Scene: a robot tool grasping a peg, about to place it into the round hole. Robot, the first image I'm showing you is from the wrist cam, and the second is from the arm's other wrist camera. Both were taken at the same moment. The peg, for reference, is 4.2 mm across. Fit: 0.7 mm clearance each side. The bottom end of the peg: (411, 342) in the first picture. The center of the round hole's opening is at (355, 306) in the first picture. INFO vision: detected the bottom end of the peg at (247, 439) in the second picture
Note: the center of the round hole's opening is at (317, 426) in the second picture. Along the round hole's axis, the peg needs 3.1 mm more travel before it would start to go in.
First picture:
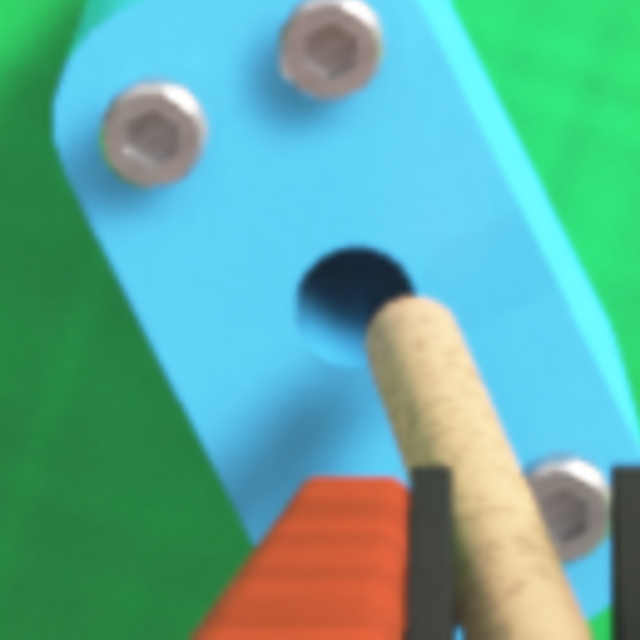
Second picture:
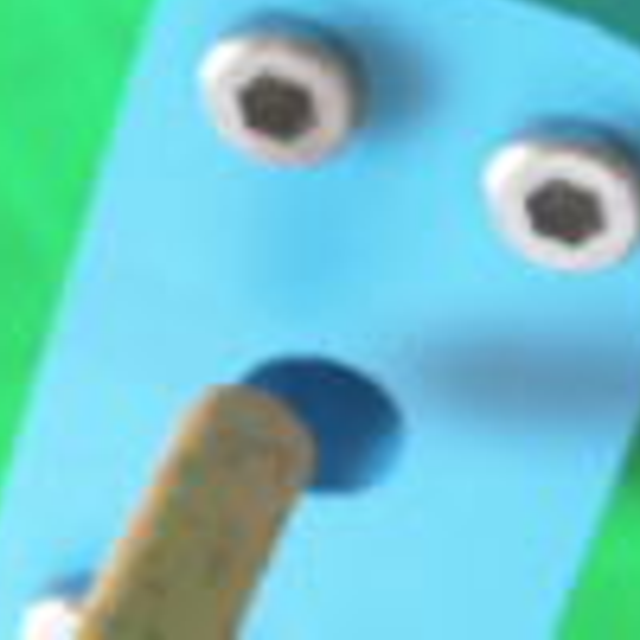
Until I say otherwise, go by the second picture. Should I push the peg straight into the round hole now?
No. Swing the peg's tail end 6 degrees to the right and 3 degrees further from the camera, pivoting on its tip. Move the peg 2 mm to the right and 2 mm further from the camera. Then guide it straight in.
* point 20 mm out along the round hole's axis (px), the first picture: (361, 490)
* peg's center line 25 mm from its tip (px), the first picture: (510, 596)
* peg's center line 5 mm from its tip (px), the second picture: (193, 551)
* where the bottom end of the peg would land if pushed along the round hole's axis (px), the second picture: (270, 367)
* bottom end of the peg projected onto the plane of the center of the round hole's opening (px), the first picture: (409, 317)
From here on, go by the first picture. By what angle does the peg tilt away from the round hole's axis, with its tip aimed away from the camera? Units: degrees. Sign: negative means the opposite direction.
0
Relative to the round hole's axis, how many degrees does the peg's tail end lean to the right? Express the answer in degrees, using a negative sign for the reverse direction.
6
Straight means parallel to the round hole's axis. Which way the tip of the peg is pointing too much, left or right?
It points too much to the left.
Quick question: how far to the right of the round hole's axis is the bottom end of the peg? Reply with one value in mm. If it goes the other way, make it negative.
2
